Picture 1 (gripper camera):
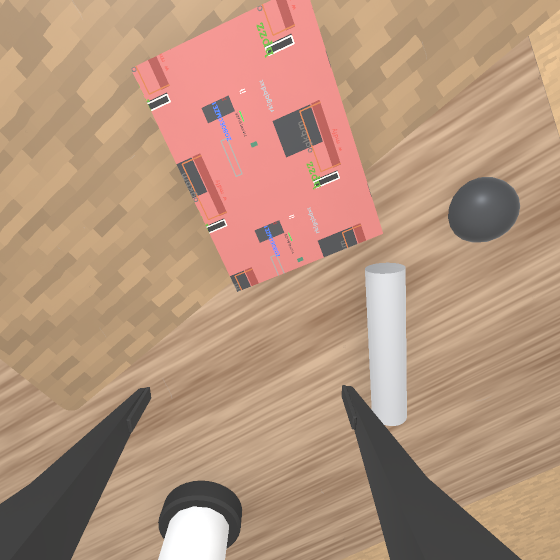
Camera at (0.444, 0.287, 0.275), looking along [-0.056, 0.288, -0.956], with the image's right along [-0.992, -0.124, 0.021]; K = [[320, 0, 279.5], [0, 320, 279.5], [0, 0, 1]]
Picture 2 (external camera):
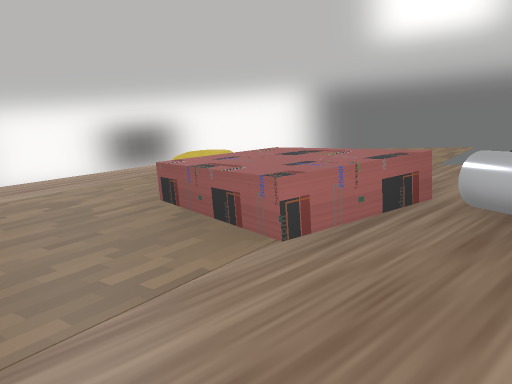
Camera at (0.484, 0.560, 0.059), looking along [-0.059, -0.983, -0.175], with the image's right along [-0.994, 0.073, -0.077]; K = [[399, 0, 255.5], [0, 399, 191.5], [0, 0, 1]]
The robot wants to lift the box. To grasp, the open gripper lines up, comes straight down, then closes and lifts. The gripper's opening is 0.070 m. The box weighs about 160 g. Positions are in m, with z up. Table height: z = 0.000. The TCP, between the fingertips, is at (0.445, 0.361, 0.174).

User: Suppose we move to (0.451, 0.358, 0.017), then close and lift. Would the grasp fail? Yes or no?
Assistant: Yes

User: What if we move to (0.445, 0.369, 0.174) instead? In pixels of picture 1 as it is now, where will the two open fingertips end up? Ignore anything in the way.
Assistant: (150, 409) and (337, 407)

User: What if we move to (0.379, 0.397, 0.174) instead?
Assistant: (312, 480) and (481, 477)

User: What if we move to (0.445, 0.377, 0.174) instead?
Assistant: (150, 427) and (334, 425)

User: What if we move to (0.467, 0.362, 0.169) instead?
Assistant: (94, 380) and (280, 378)
